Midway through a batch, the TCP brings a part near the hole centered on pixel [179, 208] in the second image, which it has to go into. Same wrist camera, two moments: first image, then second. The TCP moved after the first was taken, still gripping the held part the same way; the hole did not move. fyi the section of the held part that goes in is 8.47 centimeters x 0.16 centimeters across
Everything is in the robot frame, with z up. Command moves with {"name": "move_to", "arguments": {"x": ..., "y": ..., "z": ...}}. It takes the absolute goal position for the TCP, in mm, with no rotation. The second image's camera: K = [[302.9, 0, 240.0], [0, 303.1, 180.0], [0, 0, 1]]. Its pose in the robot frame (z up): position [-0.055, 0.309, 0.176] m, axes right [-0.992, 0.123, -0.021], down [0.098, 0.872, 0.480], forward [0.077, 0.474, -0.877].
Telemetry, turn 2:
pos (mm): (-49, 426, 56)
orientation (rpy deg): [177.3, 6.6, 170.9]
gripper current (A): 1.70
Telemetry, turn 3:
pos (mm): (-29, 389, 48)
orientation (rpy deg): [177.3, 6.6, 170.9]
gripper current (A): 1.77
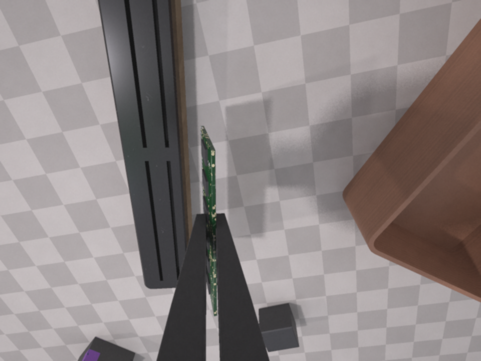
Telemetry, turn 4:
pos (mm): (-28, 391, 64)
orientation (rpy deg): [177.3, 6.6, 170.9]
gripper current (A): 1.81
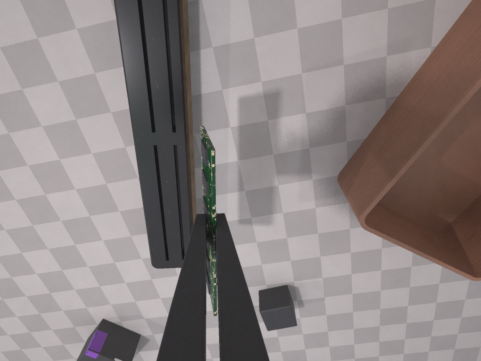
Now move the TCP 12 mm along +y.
{"name": "move_to", "arguments": {"x": -28, "y": 403, "z": 64}}
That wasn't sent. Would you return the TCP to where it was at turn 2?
{"name": "move_to", "arguments": {"x": -49, "y": 426, "z": 56}}
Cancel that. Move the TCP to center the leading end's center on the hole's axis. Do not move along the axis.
{"name": "move_to", "arguments": {"x": -9, "y": 408, "z": 66}}
